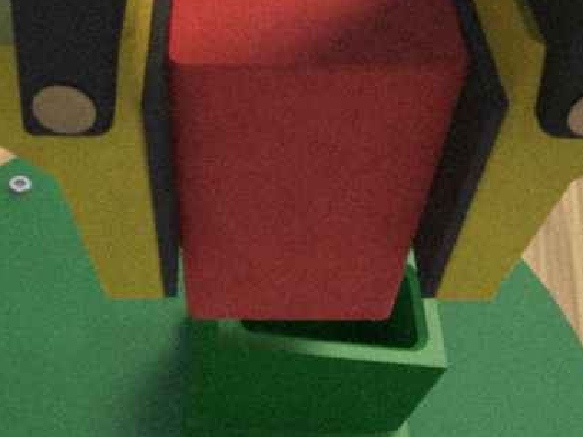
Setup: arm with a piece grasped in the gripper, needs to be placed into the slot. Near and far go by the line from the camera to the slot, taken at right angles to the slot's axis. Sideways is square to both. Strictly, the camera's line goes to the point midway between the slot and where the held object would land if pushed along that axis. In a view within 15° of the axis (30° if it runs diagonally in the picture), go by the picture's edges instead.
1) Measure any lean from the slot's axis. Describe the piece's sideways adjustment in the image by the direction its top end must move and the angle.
Right, 8°
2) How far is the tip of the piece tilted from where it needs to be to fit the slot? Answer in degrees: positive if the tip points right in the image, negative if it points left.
+8°
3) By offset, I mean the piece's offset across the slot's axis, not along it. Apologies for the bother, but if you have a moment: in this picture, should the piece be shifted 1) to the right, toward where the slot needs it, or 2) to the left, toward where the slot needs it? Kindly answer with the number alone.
1
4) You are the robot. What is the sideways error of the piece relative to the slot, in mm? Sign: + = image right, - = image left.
-6.5 mm
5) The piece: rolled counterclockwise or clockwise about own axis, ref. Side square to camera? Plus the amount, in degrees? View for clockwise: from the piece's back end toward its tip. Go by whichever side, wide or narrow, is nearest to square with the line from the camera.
Counterclockwise, 7 degrees
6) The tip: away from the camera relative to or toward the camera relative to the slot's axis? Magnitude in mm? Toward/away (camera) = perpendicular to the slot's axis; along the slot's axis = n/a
Toward, 8.9 mm
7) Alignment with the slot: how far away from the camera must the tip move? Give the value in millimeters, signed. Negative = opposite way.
8.9
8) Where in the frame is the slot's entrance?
(330, 295)
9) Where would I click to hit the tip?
(286, 276)
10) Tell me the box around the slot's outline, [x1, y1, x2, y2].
[241, 247, 423, 346]
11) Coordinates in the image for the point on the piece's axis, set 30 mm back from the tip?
(305, 98)
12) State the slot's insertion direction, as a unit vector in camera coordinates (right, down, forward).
[-0.15, 0.60, 0.78]
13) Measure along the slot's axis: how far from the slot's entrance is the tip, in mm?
11.3 mm
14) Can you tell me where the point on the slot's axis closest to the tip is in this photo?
(351, 249)
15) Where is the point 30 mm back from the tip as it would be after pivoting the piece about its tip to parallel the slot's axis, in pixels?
(352, 101)
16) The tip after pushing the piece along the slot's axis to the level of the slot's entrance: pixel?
(269, 322)
